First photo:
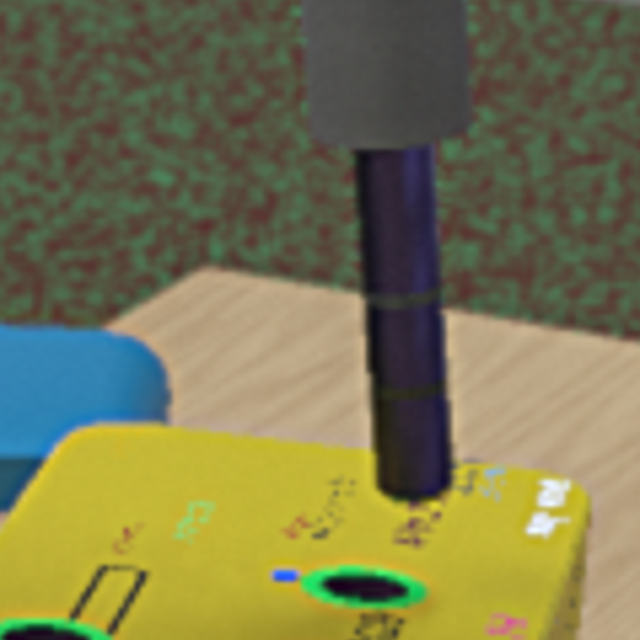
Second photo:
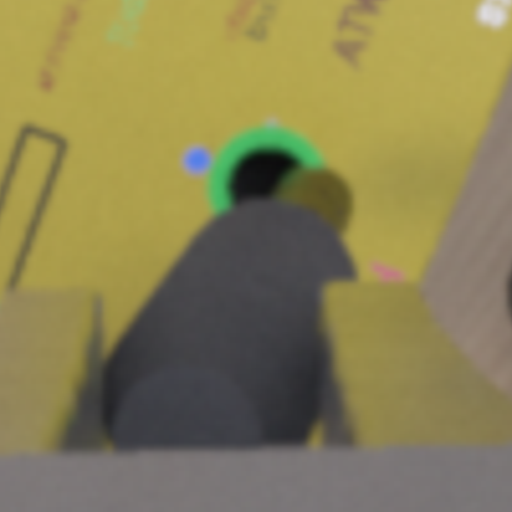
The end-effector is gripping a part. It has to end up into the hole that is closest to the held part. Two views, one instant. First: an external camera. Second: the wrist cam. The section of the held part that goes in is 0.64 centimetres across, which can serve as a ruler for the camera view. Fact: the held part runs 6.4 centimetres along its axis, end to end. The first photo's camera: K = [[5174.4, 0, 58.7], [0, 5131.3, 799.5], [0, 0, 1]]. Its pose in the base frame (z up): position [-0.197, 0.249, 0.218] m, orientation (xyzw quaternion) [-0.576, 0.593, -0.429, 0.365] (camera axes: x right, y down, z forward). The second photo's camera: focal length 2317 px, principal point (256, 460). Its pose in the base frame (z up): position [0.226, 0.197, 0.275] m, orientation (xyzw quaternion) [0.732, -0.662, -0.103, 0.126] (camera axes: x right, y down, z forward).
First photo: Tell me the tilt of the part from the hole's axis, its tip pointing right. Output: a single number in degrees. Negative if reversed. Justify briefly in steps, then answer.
Tip at (415, 495)
30 mm back along its center line: (391, 127)
If it were straight, that would be at (449, 125)
The difference has a component of 57.7 px left
At about 13.11 px/mm, that's 57.7 / 13.11 = 4.4 mm
Its rear end leans asin(4.4 / 30) = 8° that way, so its tip points right
Final answer: +8
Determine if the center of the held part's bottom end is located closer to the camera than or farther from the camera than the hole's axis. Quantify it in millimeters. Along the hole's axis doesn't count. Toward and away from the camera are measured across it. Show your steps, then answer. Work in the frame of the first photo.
The first photo: tip at (415, 495), hole at (364, 587)
The second photo: tip at (315, 202), hole at (268, 186)
Let g be the gap along the axis, d the offset away from the first photo's camera, and s the offset to the right in the first photo
s ≈ 3.4 mm
In the first photo it looks 7.6 mm out along the axis: 0.95 g + 0.32 d = 7.6
In the second photo it looks 1.6 mm out along the axis: 0.21 g - 0.91 d + 0.35 s = 1.6
Solving: g = 7.6 mm, d = 1.3 mm
Final answer: 1.3 mm farther
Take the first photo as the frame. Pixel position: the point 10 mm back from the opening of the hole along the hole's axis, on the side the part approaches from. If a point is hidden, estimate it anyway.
(374, 468)
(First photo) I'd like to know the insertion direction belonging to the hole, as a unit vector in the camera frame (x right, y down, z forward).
[-0.06, 0.93, 0.37]
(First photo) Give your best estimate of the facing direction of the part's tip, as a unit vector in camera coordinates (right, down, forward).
[0.09, 0.92, 0.38]
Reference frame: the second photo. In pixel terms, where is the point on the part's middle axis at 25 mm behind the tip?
(277, 273)
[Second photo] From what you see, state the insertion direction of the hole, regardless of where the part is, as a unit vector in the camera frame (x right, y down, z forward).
[-0.02, -0.32, 0.95]
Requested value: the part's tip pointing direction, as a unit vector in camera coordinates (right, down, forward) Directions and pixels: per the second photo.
[0.13, -0.30, 0.94]
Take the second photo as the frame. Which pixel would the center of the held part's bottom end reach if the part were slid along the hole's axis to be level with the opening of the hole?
(312, 182)
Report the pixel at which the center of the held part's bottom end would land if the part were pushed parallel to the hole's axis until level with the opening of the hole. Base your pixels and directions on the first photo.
(407, 586)
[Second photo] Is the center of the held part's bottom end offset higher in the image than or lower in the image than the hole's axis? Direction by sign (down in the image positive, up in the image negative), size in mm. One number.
-0.3
